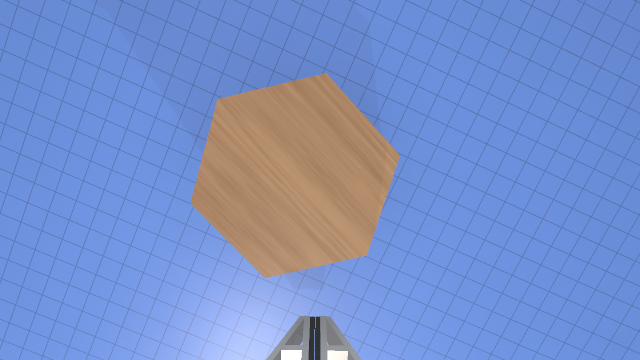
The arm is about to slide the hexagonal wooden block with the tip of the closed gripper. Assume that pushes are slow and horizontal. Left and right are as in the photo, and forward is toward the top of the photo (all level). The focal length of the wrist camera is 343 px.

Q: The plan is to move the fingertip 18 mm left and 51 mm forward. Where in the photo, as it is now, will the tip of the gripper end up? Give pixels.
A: (267, 205)

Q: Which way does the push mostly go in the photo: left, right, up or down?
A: up

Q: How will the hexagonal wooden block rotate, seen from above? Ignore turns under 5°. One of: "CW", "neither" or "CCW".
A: CW

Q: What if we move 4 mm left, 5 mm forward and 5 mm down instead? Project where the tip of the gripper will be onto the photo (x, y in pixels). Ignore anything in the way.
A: (304, 309)

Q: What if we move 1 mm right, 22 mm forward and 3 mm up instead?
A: (316, 278)
